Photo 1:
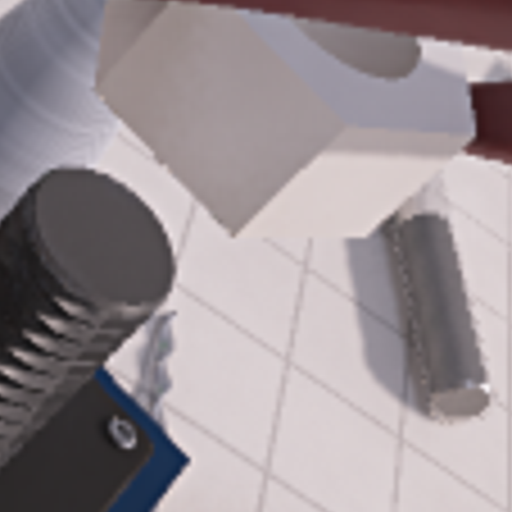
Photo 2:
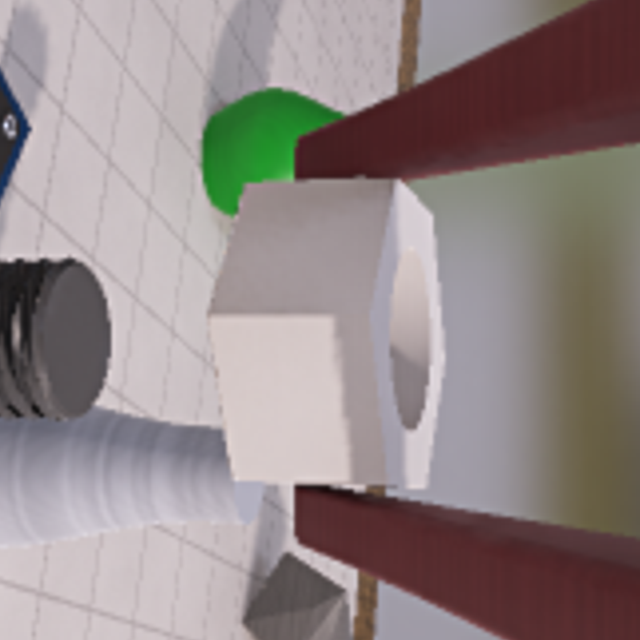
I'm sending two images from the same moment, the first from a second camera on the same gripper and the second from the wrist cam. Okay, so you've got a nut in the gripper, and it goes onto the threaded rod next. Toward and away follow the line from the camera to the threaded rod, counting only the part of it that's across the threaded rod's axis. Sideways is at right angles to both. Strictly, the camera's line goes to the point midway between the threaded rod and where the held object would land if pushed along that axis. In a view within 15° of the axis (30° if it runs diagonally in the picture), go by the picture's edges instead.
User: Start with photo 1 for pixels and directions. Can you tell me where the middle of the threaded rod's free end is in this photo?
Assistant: (106, 234)
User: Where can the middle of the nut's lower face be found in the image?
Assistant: (234, 104)
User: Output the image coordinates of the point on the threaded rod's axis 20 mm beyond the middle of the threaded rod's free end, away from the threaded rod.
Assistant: (211, 121)
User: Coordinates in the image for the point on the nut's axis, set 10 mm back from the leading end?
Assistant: (293, 41)
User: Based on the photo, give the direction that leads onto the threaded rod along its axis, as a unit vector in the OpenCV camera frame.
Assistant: [-0.58, 0.65, 0.49]
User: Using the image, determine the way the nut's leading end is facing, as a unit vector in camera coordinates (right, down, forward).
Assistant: [-0.58, 0.64, 0.50]
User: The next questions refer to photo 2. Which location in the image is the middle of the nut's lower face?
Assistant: (265, 339)
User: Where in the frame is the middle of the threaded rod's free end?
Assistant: (79, 339)
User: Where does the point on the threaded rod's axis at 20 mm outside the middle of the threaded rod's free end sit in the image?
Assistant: (236, 339)
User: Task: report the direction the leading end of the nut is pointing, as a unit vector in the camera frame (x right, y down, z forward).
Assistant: [-0.95, 0.01, 0.31]
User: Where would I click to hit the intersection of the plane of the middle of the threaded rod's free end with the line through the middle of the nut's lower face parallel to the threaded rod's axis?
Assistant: (75, 339)
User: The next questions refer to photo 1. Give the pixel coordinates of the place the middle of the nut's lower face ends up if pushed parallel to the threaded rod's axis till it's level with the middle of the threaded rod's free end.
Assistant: (106, 241)
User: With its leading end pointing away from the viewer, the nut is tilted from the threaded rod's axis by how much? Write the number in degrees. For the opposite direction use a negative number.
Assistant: 1
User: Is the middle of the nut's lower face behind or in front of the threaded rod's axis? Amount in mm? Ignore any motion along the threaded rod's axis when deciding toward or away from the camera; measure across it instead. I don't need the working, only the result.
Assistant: 0.9 mm in front
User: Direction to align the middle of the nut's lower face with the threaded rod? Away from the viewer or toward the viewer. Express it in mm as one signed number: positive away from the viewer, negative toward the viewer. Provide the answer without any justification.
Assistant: 0.9
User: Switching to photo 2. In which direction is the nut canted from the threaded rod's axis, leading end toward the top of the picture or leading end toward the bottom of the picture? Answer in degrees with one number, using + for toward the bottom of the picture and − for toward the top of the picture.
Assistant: 0
